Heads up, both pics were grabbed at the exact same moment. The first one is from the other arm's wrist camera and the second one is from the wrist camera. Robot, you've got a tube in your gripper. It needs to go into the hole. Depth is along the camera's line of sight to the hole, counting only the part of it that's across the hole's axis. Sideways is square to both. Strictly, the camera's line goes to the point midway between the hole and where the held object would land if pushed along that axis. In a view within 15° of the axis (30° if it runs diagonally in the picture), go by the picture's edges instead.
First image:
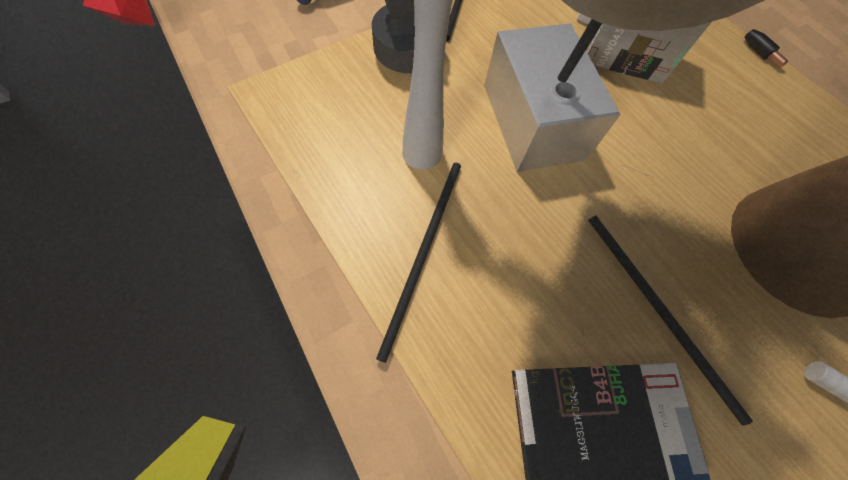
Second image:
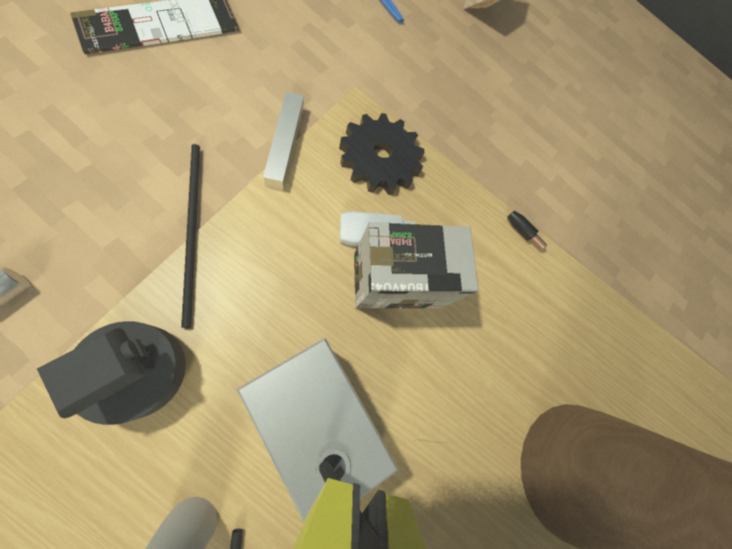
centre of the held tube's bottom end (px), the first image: (562, 78)
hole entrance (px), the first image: (565, 90)
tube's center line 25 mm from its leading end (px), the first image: (590, 31)
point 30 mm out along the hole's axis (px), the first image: (595, 33)
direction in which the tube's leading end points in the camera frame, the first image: [-0.14, 0.38, 0.92]
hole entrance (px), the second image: (333, 468)
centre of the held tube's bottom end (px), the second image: (324, 467)
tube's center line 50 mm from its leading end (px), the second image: (355, 520)
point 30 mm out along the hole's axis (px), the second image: (342, 494)
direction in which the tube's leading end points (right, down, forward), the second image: [-0.27, 0.26, 0.93]
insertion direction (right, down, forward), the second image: [-0.19, 0.26, 0.95]
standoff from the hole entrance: 4 mm
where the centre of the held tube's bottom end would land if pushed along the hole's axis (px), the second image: (323, 464)
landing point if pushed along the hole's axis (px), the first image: (558, 85)
